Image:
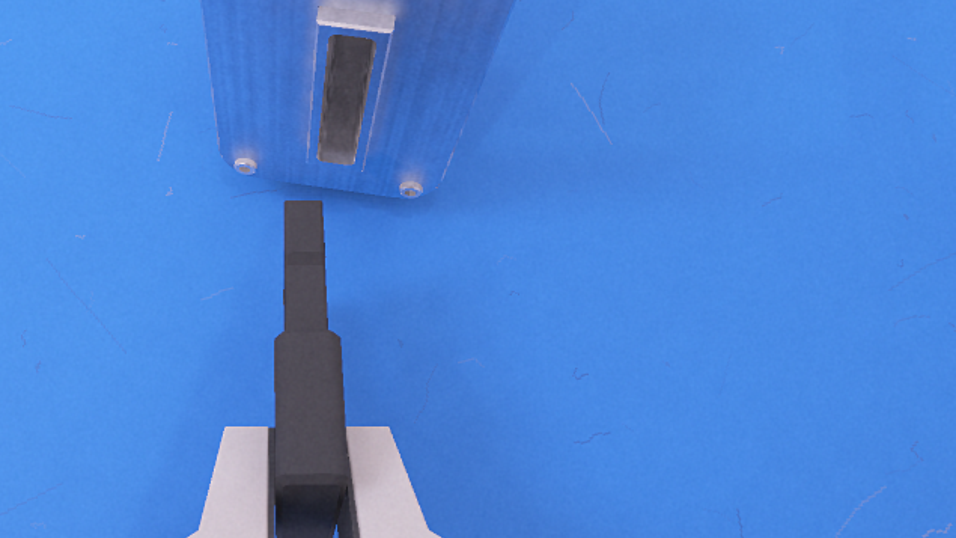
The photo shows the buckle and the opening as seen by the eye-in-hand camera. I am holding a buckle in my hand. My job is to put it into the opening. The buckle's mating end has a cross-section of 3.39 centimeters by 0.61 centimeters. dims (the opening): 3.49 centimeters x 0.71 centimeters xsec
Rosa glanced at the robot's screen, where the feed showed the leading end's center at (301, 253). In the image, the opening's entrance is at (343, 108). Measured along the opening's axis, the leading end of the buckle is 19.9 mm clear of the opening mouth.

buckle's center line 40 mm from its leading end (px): (306, 488)
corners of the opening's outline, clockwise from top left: (328, 33), (377, 39), (354, 166), (316, 160)
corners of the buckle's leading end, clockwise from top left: (283, 200), (322, 200), (315, 296), (283, 296)
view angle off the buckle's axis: 57.2 deg
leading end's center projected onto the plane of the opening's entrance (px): (317, 155)
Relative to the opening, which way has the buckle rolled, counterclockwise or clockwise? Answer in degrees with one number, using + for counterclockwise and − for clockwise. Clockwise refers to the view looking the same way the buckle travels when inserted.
+1.1
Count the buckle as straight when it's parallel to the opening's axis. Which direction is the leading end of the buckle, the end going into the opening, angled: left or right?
left
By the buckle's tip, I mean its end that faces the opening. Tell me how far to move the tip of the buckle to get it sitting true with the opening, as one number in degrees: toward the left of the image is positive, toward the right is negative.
-9.1°
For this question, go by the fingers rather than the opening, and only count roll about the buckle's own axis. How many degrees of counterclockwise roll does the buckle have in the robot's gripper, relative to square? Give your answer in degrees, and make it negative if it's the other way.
+0.5
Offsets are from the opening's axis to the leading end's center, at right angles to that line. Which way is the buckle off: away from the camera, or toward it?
away
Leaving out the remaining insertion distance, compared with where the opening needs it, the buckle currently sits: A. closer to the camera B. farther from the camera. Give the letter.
B
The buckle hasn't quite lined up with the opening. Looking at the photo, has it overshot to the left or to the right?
It has overshot to the left.
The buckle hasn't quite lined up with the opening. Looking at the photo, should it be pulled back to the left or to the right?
It should be pulled back to the right.
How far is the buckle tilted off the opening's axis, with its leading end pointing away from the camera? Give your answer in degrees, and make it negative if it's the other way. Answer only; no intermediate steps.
+8.8
